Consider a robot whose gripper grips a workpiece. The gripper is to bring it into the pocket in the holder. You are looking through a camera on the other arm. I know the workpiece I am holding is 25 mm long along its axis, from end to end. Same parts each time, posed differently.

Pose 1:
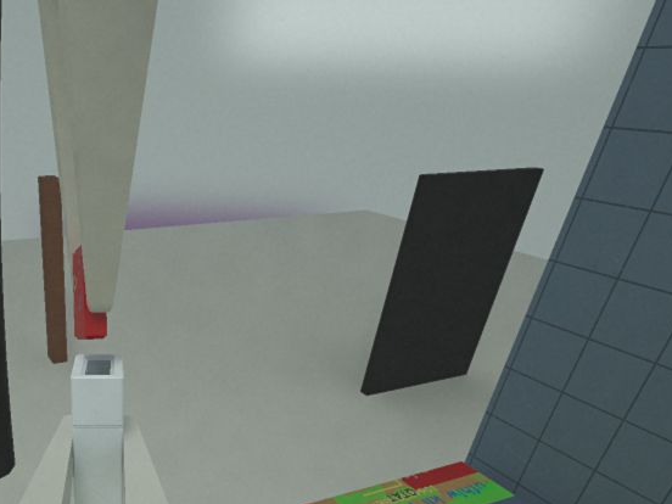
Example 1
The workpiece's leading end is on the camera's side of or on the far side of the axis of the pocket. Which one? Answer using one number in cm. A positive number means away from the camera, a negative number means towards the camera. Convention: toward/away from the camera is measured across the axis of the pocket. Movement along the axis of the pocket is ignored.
0.22
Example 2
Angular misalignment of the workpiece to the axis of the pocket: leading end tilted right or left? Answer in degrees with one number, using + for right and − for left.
0.3

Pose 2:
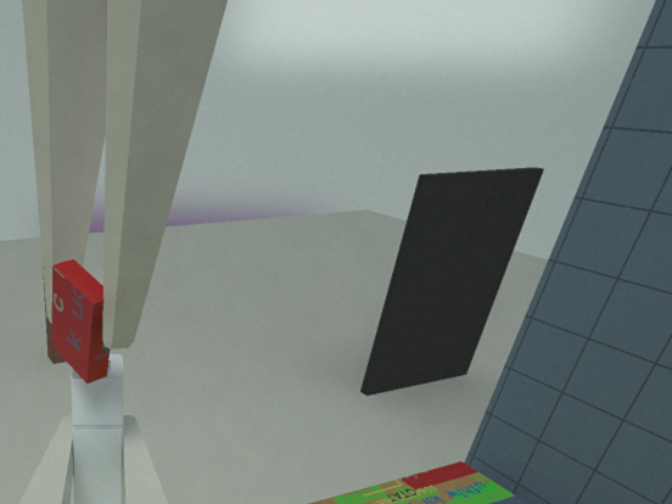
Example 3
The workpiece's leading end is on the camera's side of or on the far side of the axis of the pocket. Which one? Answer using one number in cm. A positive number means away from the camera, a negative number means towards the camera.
-1.18
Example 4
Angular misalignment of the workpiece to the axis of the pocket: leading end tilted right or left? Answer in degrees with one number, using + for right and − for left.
-4.2

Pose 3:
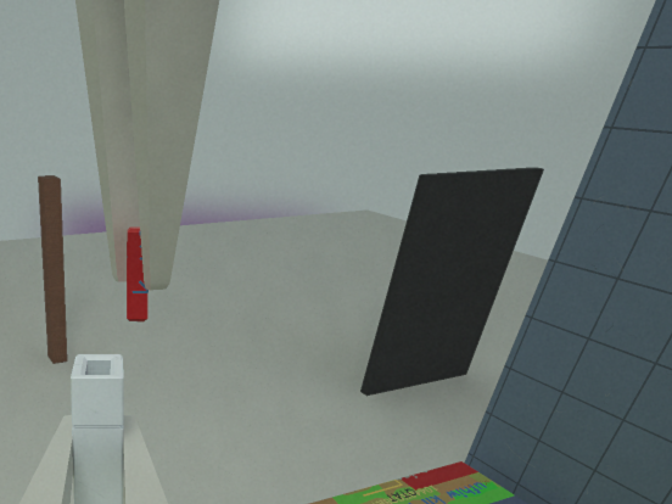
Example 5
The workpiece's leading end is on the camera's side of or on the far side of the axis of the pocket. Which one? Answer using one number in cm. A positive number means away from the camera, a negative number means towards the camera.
1.68
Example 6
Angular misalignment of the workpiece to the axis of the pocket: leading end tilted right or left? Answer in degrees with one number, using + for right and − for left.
0.0

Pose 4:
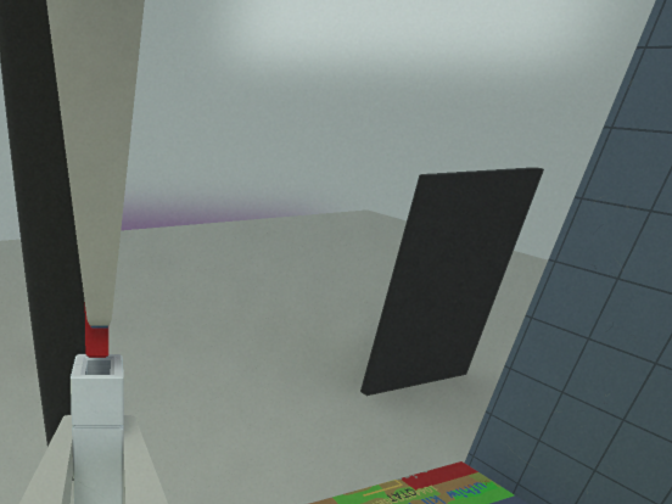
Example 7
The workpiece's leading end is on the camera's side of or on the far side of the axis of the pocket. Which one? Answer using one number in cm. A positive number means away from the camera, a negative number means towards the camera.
0.00
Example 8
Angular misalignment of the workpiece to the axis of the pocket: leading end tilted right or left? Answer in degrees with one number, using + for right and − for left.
0.0

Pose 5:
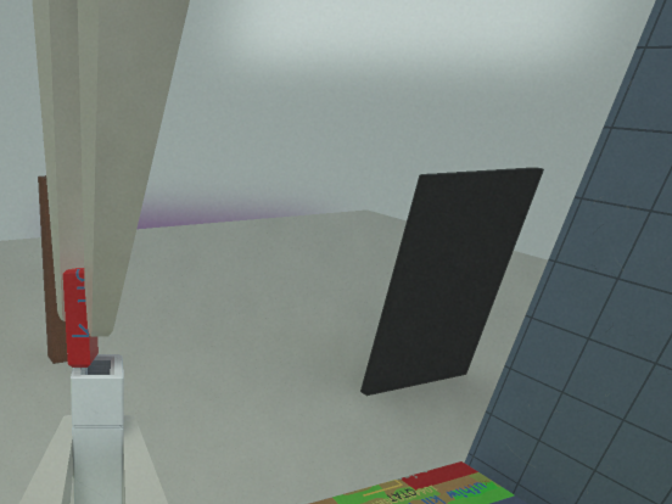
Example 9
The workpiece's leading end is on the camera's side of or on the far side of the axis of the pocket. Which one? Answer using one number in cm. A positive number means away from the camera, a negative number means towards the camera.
0.04
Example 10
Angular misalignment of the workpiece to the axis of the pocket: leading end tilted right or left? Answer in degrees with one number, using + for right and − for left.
1.7

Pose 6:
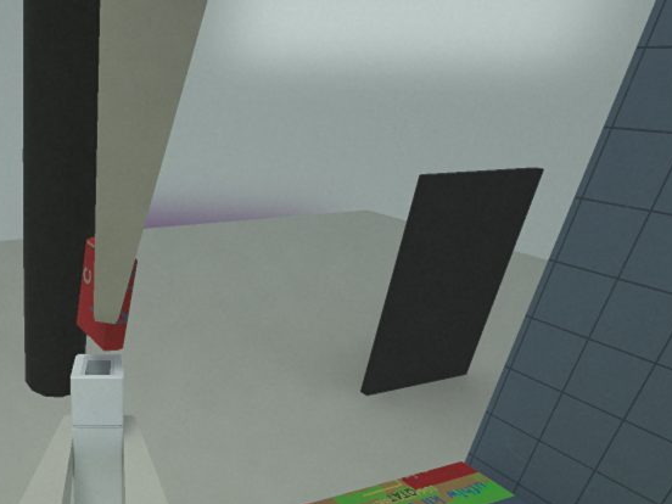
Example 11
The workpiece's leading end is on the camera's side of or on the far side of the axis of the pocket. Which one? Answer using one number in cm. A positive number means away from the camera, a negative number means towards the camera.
-0.01
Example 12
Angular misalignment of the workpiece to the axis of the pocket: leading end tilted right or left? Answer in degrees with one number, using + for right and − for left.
-8.1

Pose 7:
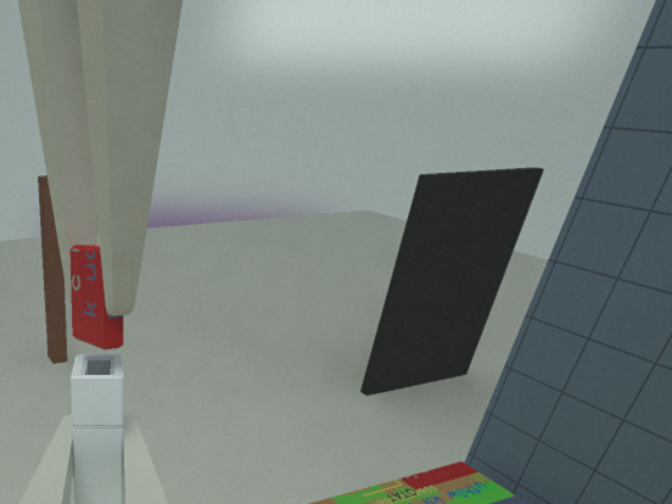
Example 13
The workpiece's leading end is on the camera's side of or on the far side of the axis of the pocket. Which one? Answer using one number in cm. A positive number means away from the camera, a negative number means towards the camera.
-0.31
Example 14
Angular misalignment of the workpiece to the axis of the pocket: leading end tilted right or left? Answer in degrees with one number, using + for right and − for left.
0.0
